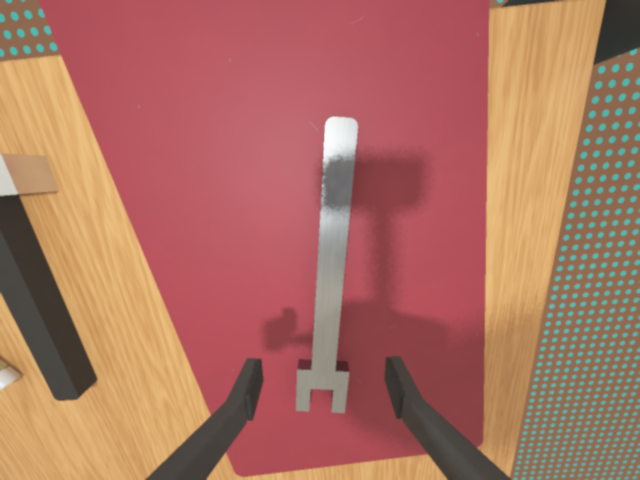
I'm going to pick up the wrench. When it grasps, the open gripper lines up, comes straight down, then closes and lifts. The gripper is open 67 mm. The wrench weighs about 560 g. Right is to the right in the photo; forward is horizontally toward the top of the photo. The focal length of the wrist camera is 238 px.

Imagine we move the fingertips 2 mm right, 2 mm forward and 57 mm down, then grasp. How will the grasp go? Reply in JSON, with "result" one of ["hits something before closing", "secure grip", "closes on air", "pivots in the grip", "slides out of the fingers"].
{"result": "closes on air"}

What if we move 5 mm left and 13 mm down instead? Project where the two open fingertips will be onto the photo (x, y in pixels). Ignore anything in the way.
(259, 351) and (370, 349)

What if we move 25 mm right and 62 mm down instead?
(311, 307) and (395, 306)

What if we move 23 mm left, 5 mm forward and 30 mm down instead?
(238, 326) and (338, 325)

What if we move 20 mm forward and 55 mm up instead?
(216, 460) and (436, 457)
